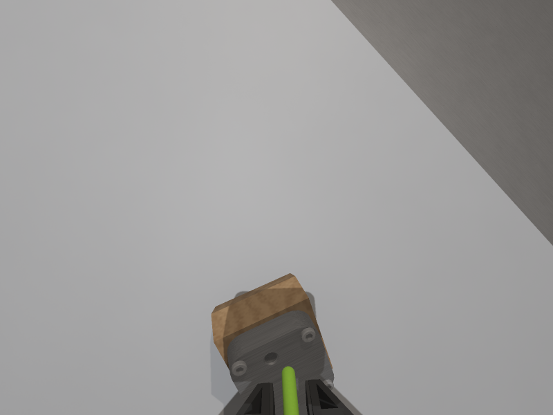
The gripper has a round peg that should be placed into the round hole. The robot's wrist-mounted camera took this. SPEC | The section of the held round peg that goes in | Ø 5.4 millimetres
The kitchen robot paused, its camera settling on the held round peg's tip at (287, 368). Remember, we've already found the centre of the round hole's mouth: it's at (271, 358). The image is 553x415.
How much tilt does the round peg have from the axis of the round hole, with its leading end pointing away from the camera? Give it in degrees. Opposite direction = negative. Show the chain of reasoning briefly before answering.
Leading end at (287, 368)
10 mm back along its center line: (289, 390)
If it were straight, that would be at (296, 390)
The difference has a component of 1.4 px towards the camera
At about 1.85 px/mm, that's 1.4 / 1.85 = 0.8 mm
Its rear end leans asin(0.8 / 10) = 5° that way, so its leading end points away from the camera
Answer: 5

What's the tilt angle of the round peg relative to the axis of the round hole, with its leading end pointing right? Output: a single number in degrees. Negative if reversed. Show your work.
Leading end at (287, 368)
10 mm back along its center line: (289, 390)
If it were straight, that would be at (296, 390)
The difference has a component of 6.3 px left
At about 2.71 px/mm, that's 6.3 / 2.71 = 2.3 mm
Its rear end leans asin(2.3 / 10) = 13° that way, so its leading end points right
Answer: 13

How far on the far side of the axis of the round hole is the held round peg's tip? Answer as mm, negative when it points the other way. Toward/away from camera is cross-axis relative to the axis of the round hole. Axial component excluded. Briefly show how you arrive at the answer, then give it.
Leading end at (287, 368), round hole at (271, 358)
Gap along the axis ≈ 15.8 mm
Pushed straight in, it lands at (277, 340)
Its miss has a component of 14.6 px towards the camera
Scale that way ≈ 1.63 px/mm
Offset = 14.6 / 1.63 = 9.0 mm
Answer: -9.0

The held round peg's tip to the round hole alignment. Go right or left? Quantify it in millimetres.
Left, 5.4 mm

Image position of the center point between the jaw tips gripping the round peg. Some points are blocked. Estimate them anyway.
(289, 393)

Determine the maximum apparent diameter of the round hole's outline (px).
13 px

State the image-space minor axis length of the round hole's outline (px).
10 px

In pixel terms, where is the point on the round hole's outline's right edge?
(277, 356)

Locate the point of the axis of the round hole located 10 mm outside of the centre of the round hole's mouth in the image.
(276, 376)

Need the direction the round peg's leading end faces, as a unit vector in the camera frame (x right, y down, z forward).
[-0.02, -0.32, 0.95]

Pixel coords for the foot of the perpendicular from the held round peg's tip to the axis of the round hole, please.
(280, 388)
